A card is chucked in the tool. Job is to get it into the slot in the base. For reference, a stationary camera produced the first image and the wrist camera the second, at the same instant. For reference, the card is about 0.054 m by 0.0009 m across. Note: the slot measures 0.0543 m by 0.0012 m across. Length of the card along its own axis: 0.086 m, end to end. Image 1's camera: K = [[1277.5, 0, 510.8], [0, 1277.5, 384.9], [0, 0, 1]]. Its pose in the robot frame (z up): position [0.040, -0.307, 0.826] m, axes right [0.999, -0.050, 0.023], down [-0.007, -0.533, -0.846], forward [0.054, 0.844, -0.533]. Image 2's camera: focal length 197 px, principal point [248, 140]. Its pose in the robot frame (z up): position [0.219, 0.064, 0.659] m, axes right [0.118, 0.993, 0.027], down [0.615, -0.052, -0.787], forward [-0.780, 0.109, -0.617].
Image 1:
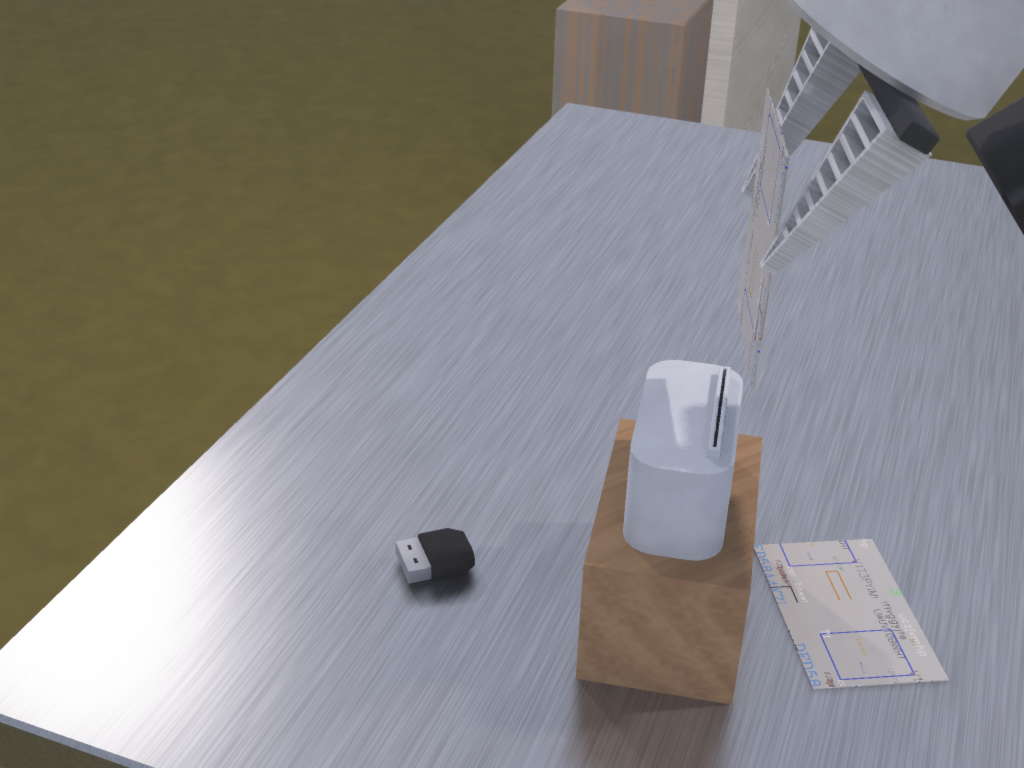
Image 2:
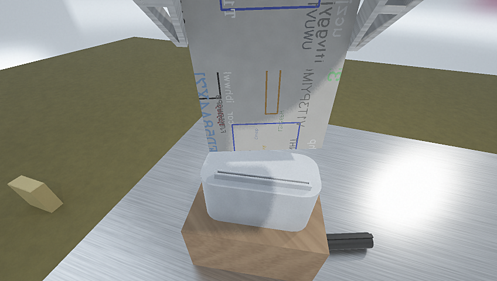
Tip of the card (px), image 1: [745, 345]
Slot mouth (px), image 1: [720, 405]
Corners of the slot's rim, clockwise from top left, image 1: [723, 369], [726, 369], [716, 444], [713, 444]
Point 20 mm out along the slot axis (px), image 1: [726, 359]
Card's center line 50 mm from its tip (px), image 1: [763, 220]
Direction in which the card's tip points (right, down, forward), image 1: [-0.01, 0.82, 0.58]
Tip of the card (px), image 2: [265, 149]
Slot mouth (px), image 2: [262, 177]
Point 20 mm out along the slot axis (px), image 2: [264, 151]
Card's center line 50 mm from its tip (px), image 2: [269, 34]
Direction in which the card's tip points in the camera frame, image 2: [0.03, 0.79, 0.61]
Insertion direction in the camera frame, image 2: [-0.03, 0.79, 0.62]
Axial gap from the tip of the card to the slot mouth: 26.5 mm
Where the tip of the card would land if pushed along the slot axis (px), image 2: [261, 185]
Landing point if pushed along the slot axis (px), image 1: [736, 407]
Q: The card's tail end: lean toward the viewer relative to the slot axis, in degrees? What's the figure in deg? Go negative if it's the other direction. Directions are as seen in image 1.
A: 3
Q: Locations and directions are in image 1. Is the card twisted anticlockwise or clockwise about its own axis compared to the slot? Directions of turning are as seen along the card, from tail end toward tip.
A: Anticlockwise
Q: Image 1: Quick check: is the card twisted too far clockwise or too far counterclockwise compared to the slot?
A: counterclockwise
